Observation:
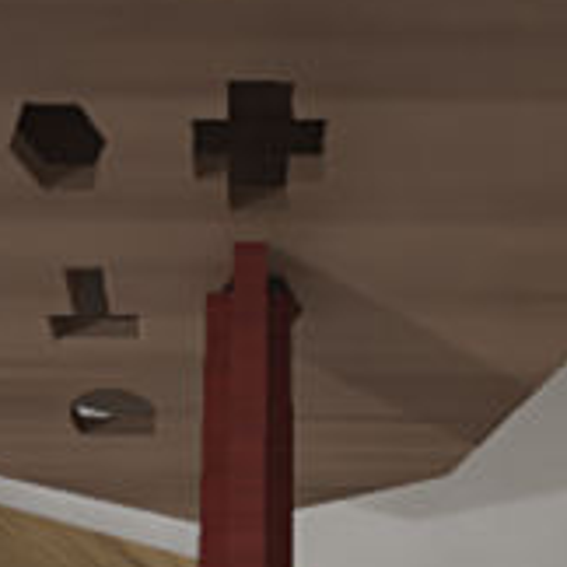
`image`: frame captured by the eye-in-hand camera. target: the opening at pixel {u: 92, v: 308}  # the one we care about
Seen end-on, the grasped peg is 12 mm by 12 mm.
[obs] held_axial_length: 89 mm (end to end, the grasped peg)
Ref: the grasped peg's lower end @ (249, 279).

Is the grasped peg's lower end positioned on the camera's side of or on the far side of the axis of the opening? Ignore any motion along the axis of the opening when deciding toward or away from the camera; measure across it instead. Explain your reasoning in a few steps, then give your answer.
Tip at (249, 279), opening at (92, 308)
Gap along the axis ≈ 0.2 mm
Pushed straight in, it lands at (249, 278)
Its miss has a component of 45.6 px towards the camera
Scale that way ≈ 5.8 px/mm
Offset = 45.6 / 5.8 = 7.9 mm
Answer: camera's side
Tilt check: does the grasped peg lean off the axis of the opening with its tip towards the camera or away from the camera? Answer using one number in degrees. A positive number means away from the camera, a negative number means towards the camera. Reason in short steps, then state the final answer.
If it were straight, the grasped peg would be seen about 43° from end-on
It's seen about 43° from end-on
Its rear end leans 43 - 43 = 0°
Answer: 0
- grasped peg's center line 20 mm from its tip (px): (247, 400)
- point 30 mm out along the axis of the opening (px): (78, 487)
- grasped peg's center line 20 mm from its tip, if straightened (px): (248, 399)
